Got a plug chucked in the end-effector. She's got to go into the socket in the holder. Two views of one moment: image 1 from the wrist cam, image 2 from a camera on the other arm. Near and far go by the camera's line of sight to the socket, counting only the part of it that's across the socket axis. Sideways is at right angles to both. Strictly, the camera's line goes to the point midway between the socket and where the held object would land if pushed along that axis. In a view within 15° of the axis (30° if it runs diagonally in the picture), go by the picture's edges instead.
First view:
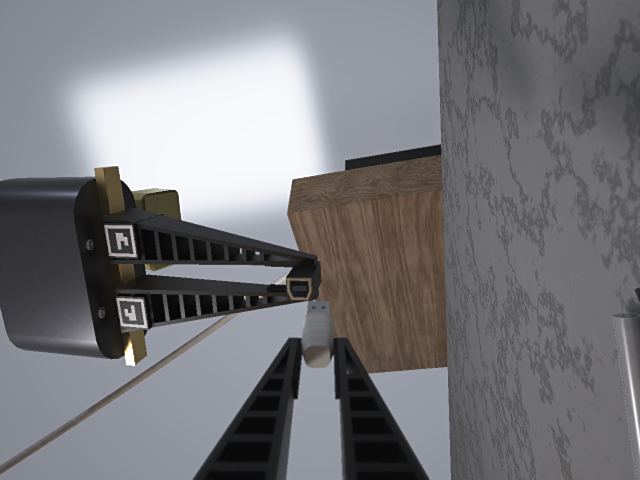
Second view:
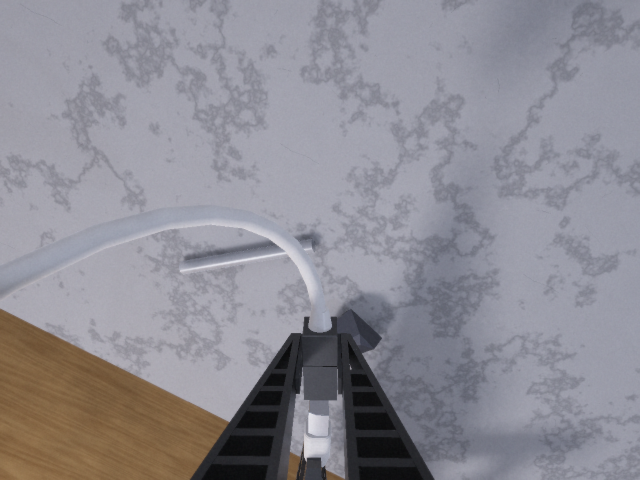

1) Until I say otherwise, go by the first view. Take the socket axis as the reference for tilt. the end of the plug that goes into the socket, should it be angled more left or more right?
right

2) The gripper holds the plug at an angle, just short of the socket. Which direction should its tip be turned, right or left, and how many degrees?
Right, 8 degrees

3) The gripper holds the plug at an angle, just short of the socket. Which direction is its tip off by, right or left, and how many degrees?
Left, 8 degrees

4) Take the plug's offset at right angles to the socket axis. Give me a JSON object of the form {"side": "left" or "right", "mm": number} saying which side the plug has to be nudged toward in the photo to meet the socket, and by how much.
{"side": "left", "mm": 10.6}

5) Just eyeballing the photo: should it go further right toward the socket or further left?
It should go further left.

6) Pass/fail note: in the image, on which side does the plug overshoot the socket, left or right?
Right
